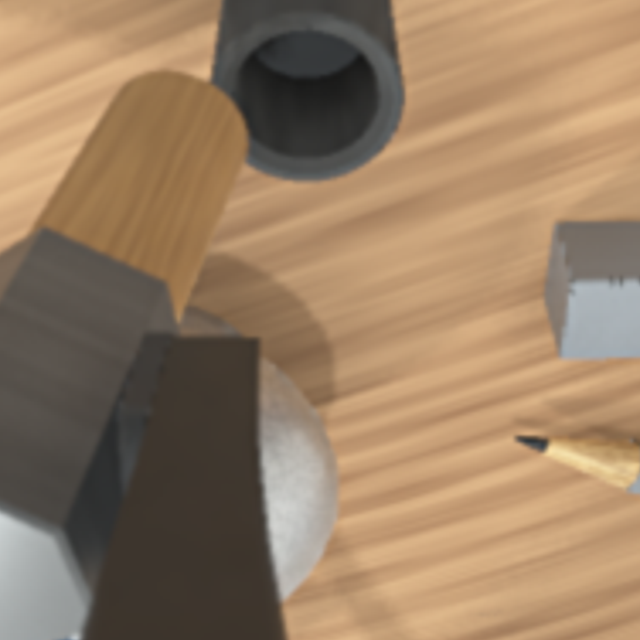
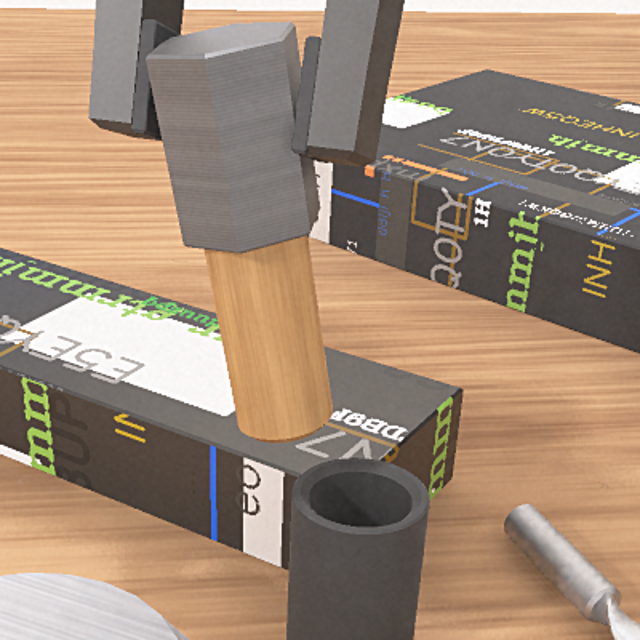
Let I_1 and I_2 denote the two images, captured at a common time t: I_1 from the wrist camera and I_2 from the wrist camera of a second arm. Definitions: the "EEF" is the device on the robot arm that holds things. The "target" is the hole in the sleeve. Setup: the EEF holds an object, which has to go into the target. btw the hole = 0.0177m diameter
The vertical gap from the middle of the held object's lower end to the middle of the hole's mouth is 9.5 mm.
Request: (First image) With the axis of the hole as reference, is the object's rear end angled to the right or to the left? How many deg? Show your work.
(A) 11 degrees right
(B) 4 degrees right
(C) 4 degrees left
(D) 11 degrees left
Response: Leading end at (179, 128)
50 mm back along its center line: (13, 458)
If it were straight, that would be at (127, 467)
The difference has a component of 116.9 px to the left
At about 12.71 px/mm, that's 116.9 / 12.71 = 9.2 mm
Its rear end leans asin(9.2 / 50) = 11° that way, so its leading end points to the right
Answer: D
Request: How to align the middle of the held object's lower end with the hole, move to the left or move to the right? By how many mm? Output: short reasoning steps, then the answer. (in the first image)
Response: Leading end at (179, 128), hole at (306, 101)
Gap along the axis ≈ 9.5 mm
Pushed straight in, it lands at (187, 86)
Its miss has a component of 120.1 px to the left
Scale that way ≈ 8.5 px/mm
Offset = 120.1 / 8.5 = 14.1 mm
Answer: 14.1 mm right
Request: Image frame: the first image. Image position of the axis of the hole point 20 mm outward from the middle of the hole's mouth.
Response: (306, 198)
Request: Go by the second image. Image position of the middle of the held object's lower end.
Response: (286, 423)
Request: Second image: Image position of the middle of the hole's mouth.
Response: (361, 492)
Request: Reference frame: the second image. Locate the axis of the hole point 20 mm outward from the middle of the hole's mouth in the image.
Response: (369, 387)
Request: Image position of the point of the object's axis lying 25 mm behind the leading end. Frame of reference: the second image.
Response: (262, 283)
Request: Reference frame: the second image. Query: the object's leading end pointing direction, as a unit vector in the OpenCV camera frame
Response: [0.15, 0.84, 0.52]
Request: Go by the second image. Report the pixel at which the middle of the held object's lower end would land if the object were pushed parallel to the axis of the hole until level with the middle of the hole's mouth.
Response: (284, 471)
